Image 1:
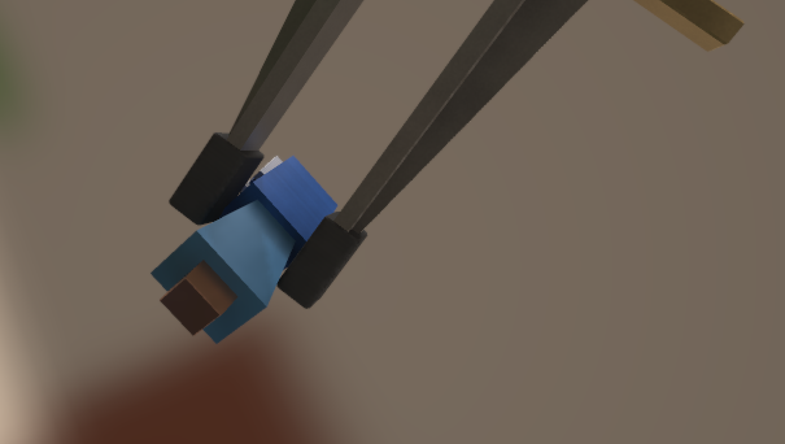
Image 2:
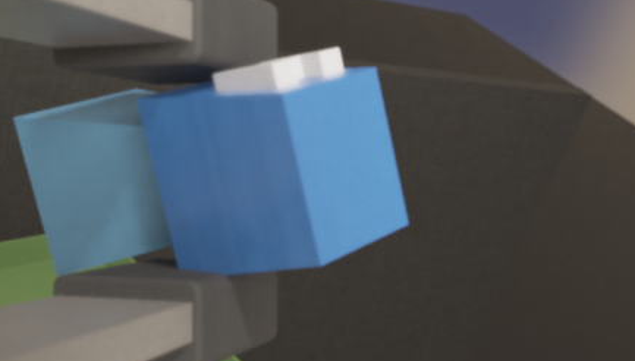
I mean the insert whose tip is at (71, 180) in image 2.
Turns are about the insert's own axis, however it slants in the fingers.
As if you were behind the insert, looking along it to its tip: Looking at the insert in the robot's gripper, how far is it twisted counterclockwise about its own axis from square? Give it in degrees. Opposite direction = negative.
+15
